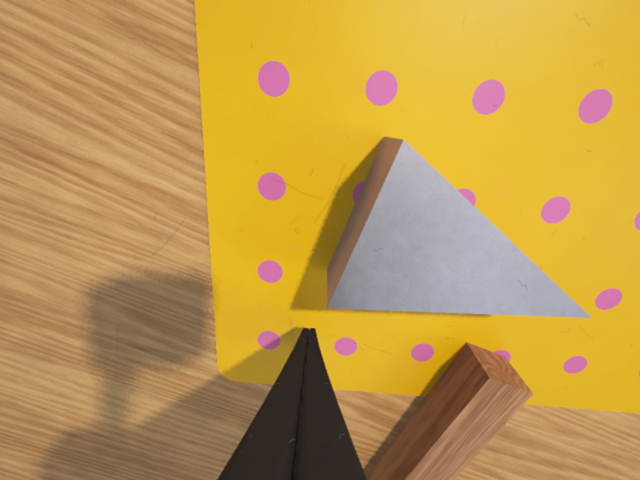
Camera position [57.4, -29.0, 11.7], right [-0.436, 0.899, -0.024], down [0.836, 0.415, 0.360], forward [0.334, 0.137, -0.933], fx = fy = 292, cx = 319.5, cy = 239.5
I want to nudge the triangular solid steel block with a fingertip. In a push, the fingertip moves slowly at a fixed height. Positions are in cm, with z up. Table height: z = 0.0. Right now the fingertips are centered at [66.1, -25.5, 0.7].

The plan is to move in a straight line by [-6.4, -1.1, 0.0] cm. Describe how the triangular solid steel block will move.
It slides, and turns clockwise by about 45° (seen from above).
